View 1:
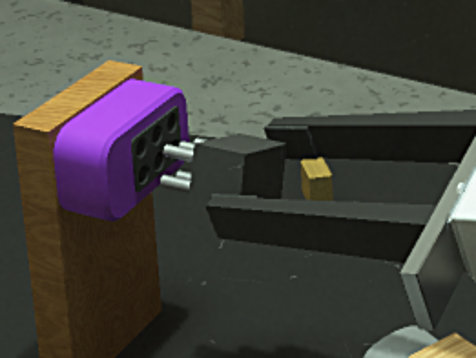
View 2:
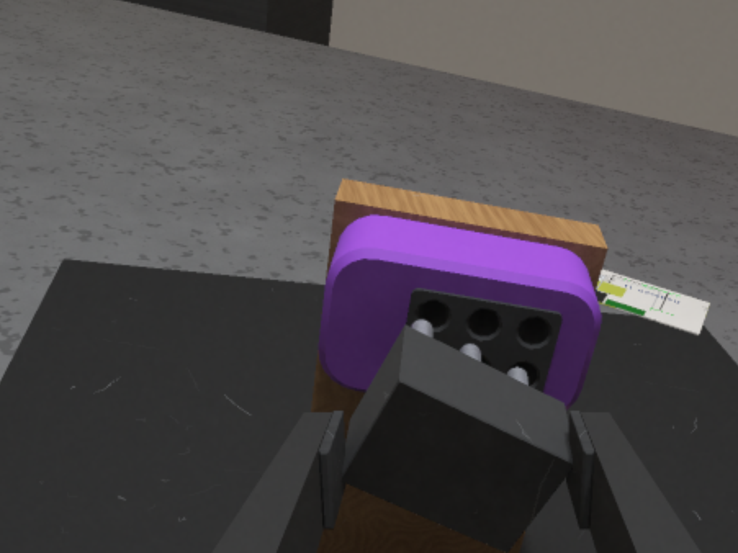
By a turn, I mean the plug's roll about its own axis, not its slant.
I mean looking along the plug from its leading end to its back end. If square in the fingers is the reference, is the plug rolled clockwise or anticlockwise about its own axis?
anticlockwise

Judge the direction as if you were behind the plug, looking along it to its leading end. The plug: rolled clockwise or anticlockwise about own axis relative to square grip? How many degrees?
29° clockwise

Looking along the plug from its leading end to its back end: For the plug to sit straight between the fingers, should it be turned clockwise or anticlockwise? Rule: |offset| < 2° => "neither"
clockwise

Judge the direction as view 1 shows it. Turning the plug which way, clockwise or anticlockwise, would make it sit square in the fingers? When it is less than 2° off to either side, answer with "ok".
anticlockwise

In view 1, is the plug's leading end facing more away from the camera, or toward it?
away
